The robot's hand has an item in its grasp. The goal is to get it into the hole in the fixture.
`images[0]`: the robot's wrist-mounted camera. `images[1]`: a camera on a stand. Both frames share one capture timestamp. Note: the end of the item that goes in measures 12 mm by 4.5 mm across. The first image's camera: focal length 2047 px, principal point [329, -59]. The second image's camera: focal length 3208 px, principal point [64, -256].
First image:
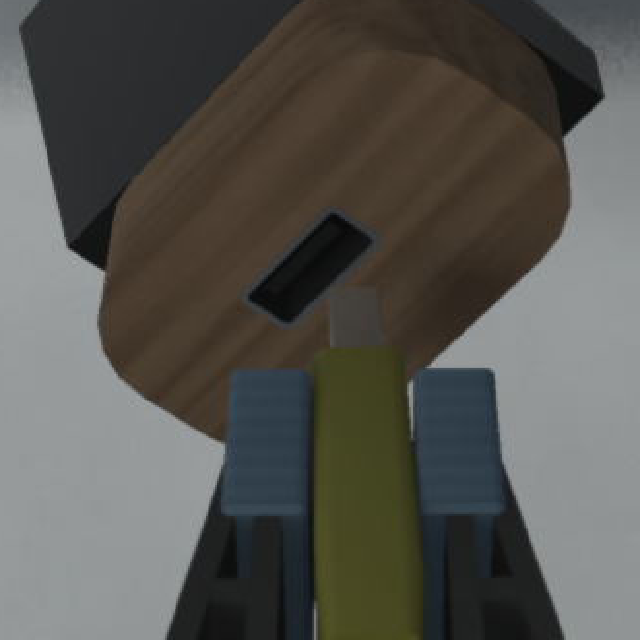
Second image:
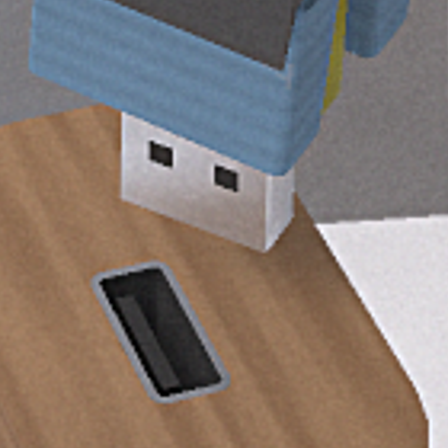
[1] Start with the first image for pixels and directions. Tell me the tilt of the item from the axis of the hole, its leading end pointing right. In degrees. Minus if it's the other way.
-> -1
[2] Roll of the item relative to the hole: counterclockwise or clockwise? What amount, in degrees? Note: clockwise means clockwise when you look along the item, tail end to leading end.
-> counterclockwise, 40°
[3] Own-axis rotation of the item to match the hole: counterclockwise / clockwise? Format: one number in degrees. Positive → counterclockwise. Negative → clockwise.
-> -40
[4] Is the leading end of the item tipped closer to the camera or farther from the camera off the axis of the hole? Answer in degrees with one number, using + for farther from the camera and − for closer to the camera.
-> 3
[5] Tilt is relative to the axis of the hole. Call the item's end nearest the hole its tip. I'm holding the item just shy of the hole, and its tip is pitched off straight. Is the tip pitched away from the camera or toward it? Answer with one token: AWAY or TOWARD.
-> AWAY
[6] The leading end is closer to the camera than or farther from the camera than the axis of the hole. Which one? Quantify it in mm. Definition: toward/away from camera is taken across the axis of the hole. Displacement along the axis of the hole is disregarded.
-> farther, 0.9 mm
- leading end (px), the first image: [354, 343]
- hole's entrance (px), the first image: [310, 269]
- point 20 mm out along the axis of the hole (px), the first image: [307, 418]
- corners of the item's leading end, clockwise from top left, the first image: [327, 286], [380, 285], [380, 398], [330, 399]
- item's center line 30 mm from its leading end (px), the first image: [366, 587]
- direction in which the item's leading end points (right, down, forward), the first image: [-0.02, -0.42, 0.91]
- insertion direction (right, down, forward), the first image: [0.00, -0.48, 0.88]
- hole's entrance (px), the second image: [159, 330]
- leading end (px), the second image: [205, 210]
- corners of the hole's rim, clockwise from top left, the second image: [97, 280], [159, 266], [224, 383], [159, 398]
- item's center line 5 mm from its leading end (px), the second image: [207, 156]
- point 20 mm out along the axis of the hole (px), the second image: [179, 125]
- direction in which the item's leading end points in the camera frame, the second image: [-0.01, 0.85, 0.53]
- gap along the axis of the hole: 9.3 mm
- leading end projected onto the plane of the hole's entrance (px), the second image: [195, 303]
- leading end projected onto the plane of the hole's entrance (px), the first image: [353, 276]
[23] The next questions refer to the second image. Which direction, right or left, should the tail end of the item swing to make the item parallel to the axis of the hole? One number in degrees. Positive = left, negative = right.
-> -3
